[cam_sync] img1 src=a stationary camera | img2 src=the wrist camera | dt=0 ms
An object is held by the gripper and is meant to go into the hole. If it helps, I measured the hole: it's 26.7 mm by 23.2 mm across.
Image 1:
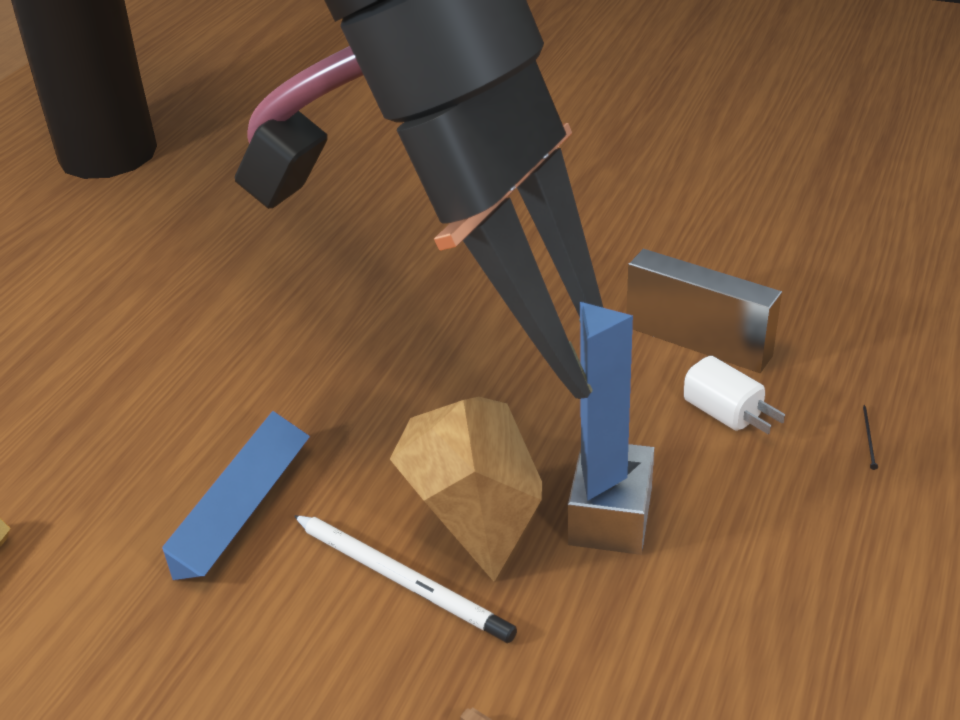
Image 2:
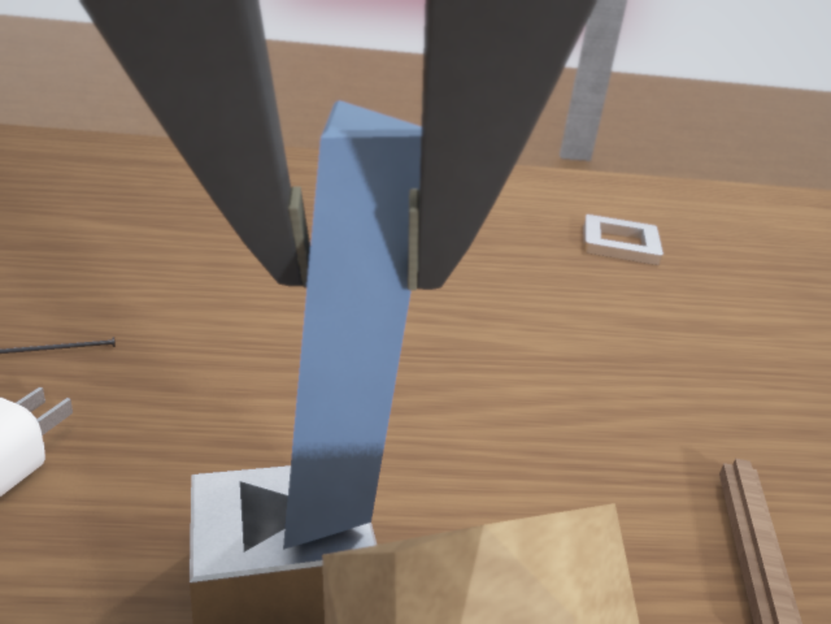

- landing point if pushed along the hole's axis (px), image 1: (598, 484)
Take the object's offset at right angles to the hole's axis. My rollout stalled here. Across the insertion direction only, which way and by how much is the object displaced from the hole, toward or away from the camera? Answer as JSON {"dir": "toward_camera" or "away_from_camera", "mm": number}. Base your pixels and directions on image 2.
{"dir": "toward_camera", "mm": 5}
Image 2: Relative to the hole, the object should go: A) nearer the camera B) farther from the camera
B
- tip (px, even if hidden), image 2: (317, 519)
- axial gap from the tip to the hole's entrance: 2 mm
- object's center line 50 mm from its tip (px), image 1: (599, 413)
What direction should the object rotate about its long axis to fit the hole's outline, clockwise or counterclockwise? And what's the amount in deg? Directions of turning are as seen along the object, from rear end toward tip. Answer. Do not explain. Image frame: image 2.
counterclockwise, 14°
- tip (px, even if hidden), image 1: (598, 481)
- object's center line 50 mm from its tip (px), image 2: (335, 370)
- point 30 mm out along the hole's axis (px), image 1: (615, 427)
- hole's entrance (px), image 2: (269, 511)
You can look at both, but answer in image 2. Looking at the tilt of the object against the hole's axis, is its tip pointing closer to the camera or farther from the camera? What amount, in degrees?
0°
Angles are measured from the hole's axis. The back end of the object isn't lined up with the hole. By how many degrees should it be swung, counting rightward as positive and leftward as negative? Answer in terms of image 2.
-3°
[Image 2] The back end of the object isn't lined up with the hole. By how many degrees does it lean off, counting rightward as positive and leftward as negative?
+3°
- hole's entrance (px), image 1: (614, 469)
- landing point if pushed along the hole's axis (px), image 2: (317, 524)
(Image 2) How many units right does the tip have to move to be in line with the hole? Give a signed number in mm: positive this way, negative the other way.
-13
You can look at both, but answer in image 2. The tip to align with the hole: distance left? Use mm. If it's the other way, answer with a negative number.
13
